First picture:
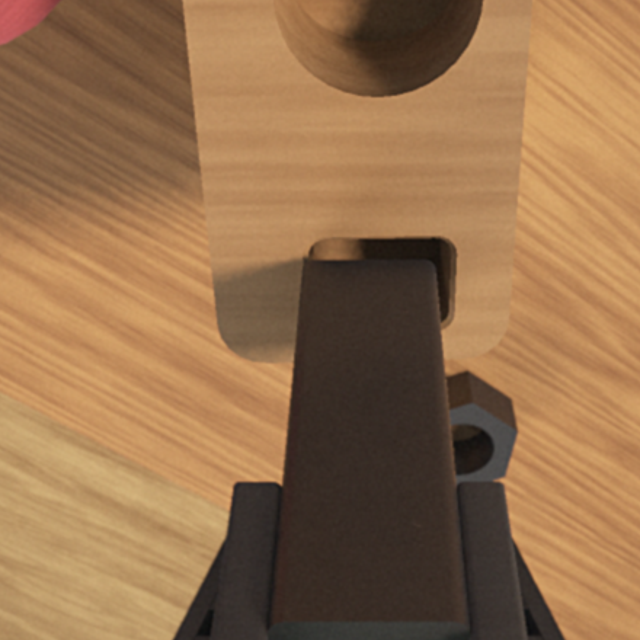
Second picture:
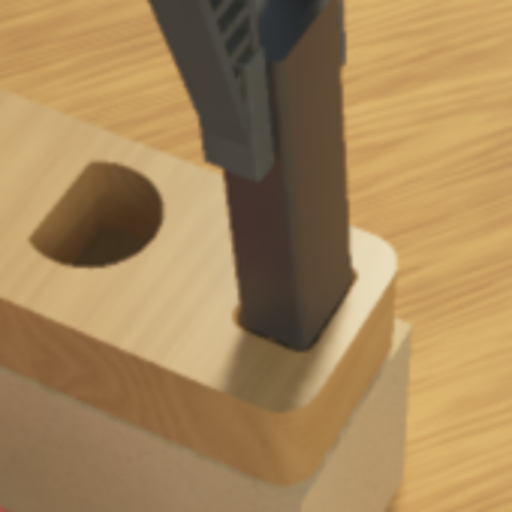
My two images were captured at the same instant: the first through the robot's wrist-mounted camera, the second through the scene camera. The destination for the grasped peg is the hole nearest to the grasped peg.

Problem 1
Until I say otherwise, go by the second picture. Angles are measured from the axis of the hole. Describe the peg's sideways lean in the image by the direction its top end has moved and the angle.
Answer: Left, 2°
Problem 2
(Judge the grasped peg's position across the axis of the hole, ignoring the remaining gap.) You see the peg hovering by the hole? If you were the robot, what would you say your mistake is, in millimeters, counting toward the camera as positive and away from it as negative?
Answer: +3 mm
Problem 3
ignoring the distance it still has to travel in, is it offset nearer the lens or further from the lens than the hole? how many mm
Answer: nearer the lens, 3 mm
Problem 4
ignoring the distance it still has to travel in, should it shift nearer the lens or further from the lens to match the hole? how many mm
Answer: further from the lens, 3 mm
